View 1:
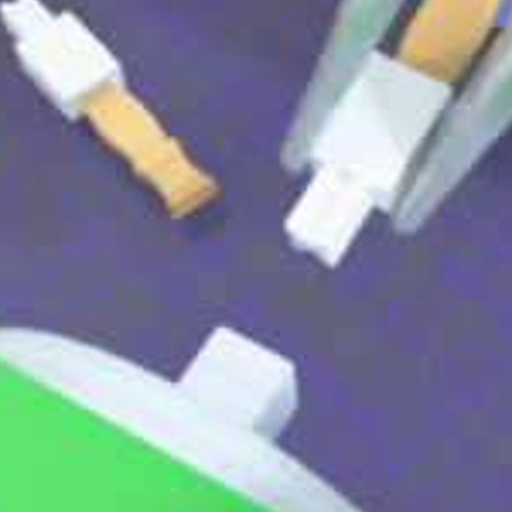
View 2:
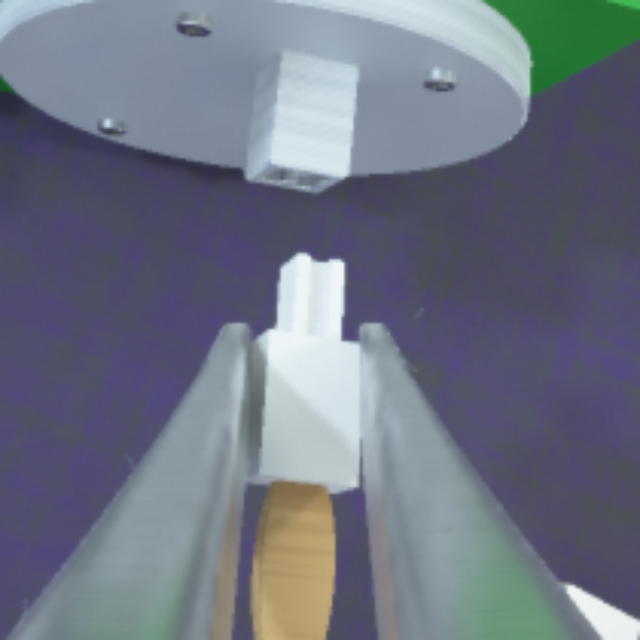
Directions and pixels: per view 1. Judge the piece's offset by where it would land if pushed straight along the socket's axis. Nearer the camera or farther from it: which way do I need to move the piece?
Farther from it.
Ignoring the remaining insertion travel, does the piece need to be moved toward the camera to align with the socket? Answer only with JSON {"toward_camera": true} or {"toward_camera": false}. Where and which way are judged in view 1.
{"toward_camera": false}
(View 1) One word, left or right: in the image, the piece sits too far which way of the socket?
left
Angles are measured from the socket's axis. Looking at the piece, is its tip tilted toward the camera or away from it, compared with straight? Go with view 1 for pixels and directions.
away
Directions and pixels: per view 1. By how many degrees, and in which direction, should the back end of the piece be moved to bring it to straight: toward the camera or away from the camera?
7.6°, away from the camera
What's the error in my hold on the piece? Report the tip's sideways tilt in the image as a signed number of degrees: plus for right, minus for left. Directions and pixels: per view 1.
2.1°
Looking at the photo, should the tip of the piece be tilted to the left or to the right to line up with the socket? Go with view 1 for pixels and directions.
To the left.
